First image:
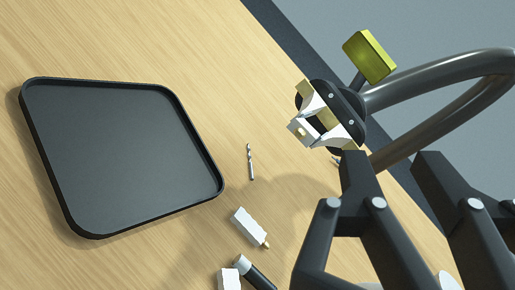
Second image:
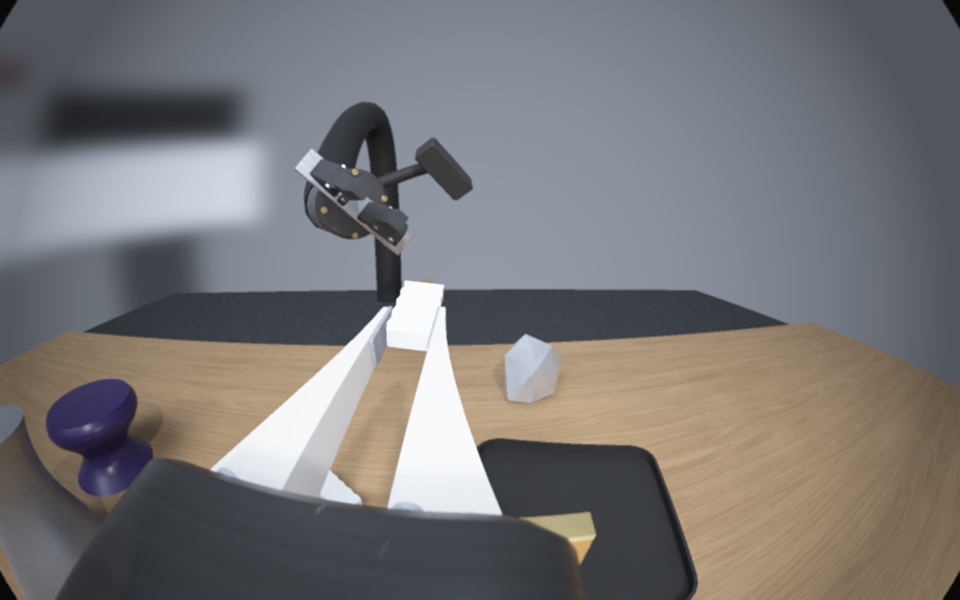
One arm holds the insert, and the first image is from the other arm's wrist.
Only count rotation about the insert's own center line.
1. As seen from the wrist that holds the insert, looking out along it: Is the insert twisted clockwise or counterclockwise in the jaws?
clockwise

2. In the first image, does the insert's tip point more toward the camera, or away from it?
toward

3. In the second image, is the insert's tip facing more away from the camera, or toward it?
away

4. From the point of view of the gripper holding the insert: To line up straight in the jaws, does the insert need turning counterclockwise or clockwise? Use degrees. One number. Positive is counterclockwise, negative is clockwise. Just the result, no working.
7
